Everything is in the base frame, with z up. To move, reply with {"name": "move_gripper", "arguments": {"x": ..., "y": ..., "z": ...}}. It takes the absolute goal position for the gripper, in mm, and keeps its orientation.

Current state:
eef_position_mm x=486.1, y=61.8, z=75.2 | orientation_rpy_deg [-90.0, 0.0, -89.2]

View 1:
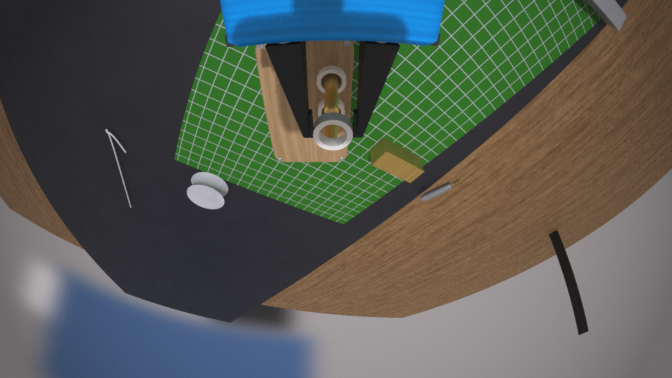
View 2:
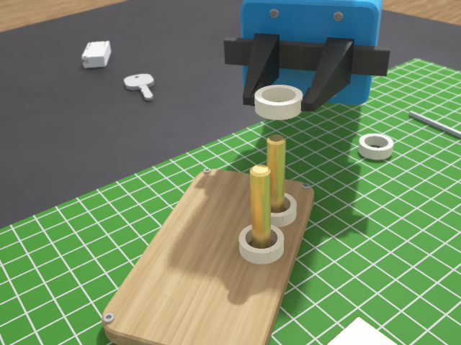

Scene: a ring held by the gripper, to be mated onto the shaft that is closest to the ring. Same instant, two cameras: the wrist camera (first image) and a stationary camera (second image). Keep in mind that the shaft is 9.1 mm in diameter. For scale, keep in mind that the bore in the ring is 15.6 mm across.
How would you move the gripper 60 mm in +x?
{"name": "move_gripper", "arguments": {"x": 546.1, "y": 61.8, "z": 75.2}}
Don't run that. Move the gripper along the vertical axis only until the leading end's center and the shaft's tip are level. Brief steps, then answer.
Now at x=486.1, y=61.8, z=75.2
Move by x=0.0, y=0.0, z=-15.2
x: 486.1 + 0.0 = 486.1
y: 61.8 + 0.0 = 61.8
z: 75.2 - 15.2 = 60.0
Answer: {"name": "move_gripper", "arguments": {"x": 486.1, "y": 61.8, "z": 60.0}}
